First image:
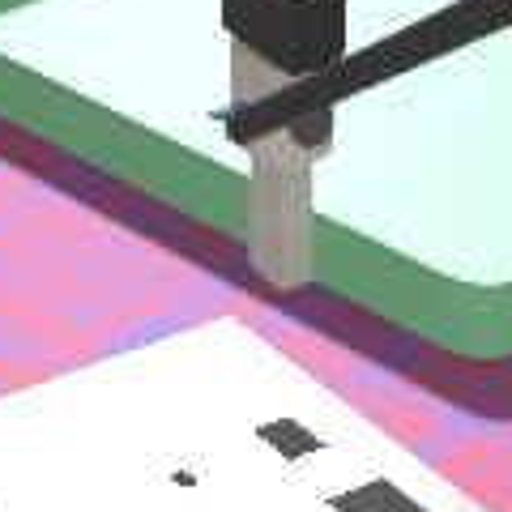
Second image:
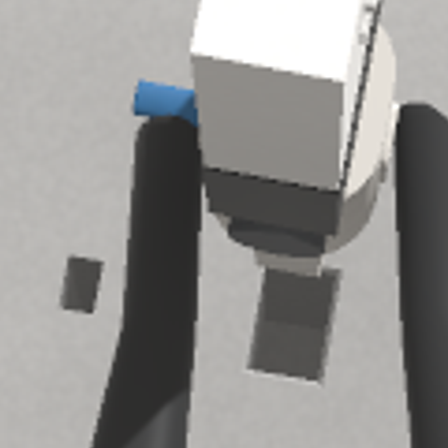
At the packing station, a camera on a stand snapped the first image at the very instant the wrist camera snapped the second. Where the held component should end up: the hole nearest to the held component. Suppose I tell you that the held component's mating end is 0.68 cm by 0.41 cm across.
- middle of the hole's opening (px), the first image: [289, 437]
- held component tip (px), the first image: [280, 274]
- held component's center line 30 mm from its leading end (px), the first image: [282, 47]
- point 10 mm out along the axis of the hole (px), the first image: [288, 366]
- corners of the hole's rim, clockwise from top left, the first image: [253, 430], [288, 416], [325, 445], [290, 459]
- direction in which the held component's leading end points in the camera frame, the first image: [0.00, 0.89, 0.46]
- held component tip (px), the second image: [297, 220]
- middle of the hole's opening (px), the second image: [291, 320]
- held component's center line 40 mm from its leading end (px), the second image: [297, 49]
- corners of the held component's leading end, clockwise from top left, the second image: [276, 163], [339, 175], [319, 278], [255, 266]
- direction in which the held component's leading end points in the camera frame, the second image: [0.00, 0.30, 0.95]
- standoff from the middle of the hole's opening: 22 mm
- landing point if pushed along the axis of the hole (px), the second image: [294, 302]
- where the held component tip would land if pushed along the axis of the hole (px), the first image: [283, 432]
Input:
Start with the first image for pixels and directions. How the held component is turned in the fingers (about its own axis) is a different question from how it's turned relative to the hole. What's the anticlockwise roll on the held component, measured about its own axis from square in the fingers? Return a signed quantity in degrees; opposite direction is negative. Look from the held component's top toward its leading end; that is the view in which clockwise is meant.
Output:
-11
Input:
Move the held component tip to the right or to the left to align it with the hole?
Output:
right
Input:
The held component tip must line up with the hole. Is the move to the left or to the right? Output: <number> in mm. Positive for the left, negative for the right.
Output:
-1
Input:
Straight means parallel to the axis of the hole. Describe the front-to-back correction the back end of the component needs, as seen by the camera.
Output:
Leaning away from the camera
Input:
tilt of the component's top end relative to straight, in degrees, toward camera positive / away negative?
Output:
+2°
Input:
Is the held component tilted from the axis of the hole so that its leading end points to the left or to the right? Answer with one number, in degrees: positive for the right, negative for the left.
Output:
-1
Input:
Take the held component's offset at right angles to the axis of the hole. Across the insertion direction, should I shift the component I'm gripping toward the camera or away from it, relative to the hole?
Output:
I should shift it toward the camera.
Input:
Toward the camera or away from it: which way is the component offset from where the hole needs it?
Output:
Away
